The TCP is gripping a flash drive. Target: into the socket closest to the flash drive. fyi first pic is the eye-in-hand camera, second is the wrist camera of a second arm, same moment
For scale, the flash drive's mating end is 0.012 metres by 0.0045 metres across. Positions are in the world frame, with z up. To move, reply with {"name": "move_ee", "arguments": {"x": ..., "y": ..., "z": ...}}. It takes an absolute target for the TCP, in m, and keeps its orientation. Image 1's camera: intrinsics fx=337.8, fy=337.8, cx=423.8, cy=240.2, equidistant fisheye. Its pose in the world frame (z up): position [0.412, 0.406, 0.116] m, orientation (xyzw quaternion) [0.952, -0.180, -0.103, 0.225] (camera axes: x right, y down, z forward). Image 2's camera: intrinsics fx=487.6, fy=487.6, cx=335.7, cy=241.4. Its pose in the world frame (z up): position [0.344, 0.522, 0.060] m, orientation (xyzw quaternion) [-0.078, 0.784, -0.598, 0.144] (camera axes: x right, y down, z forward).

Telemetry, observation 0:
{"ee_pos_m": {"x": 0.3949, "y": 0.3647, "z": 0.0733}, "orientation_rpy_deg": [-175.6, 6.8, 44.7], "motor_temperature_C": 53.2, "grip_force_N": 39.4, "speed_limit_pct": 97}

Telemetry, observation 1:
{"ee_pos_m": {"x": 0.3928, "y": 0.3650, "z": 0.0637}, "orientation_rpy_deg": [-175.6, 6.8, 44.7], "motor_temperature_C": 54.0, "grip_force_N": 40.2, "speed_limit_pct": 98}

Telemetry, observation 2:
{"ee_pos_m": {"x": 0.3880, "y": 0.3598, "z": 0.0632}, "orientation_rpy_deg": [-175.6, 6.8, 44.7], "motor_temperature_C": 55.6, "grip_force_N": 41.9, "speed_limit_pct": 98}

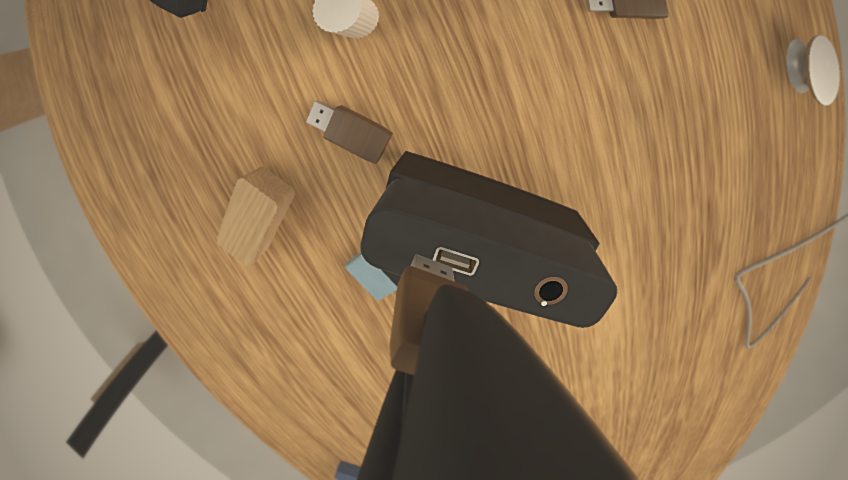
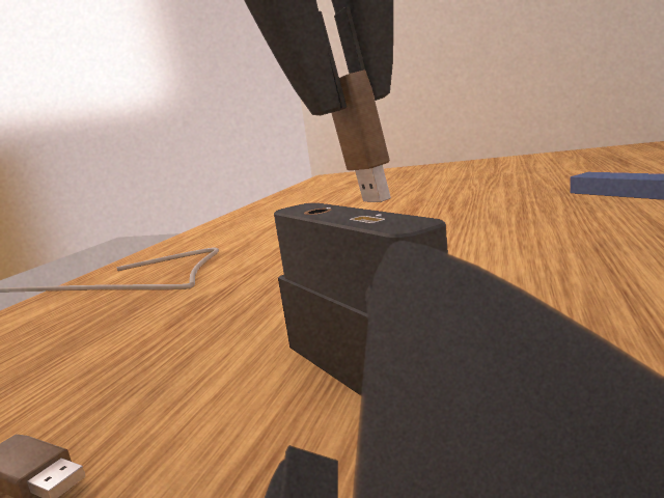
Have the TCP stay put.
{"name": "move_ee", "arguments": {"x": 0.3880, "y": 0.3598, "z": 0.0632}}
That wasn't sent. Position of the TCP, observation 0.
{"x": 0.3949, "y": 0.3647, "z": 0.0733}
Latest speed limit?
98%
